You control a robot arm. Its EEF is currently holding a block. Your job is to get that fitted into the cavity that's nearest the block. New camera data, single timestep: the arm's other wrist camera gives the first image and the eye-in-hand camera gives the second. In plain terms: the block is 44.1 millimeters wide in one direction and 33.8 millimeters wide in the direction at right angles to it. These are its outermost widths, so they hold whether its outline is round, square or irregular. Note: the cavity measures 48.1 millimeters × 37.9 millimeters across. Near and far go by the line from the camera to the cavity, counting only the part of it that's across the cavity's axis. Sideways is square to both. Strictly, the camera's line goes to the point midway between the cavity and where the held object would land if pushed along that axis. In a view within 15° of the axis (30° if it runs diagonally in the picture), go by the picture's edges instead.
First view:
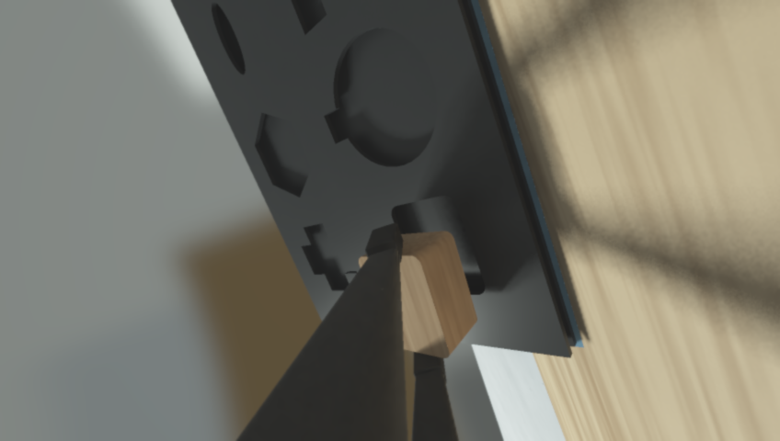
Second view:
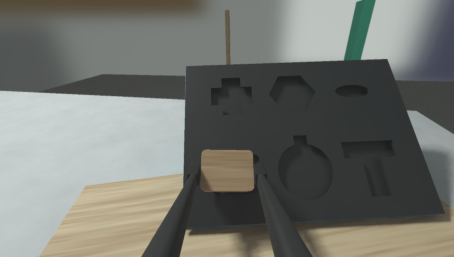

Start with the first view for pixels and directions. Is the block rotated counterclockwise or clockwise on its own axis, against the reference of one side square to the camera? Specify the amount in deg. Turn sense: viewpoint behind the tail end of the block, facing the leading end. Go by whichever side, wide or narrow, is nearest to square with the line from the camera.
clockwise, 32.7°

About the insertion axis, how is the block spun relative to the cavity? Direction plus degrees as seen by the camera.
CW 2.7°

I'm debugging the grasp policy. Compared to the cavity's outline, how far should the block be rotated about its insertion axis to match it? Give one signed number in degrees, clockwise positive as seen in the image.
-2.7°

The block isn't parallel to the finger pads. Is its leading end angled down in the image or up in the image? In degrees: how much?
down, 2.6°

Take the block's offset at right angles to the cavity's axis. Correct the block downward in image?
No

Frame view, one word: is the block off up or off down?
down
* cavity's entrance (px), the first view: (435, 249)
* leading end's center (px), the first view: (433, 277)
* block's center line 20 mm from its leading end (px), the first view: (407, 300)
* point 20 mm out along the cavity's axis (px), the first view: (410, 270)
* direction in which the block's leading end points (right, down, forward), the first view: [0.62, -0.36, 0.70]
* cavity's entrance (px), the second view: (236, 174)
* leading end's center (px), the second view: (226, 173)
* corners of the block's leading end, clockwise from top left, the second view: (203, 155), (248, 155), (249, 191), (202, 191)
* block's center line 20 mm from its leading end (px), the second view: (227, 170)
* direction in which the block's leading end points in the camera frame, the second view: [-0.05, 0.33, 0.94]
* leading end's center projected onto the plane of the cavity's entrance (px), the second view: (226, 174)
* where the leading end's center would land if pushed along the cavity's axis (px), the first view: (442, 269)
